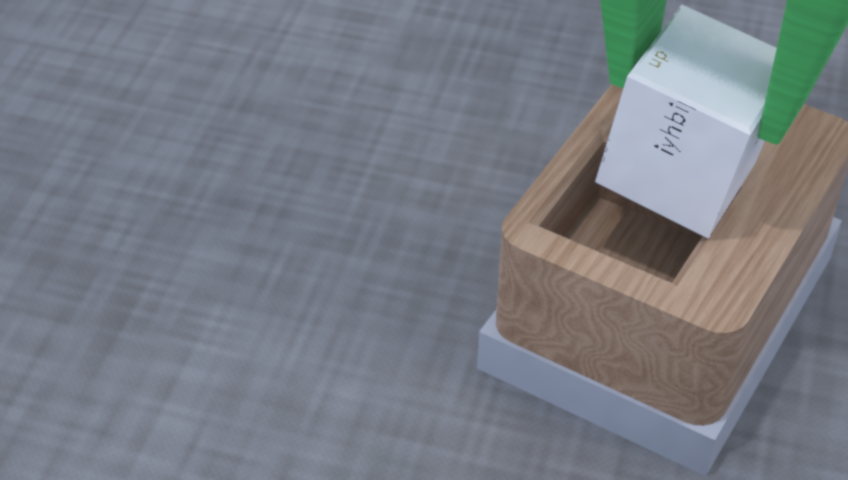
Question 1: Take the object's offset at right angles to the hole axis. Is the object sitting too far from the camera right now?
Yes

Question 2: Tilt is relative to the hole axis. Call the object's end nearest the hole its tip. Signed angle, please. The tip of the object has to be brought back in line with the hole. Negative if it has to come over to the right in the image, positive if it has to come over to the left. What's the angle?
-7°

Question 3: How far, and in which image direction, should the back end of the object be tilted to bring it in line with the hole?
7° to the left

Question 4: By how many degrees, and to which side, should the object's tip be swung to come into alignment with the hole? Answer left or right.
7 degrees, right

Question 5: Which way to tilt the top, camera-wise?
Away from the camera.

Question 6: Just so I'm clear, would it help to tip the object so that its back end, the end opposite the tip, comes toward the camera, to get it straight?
No

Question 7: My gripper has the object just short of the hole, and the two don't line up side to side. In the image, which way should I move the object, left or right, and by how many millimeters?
Left, 8 mm
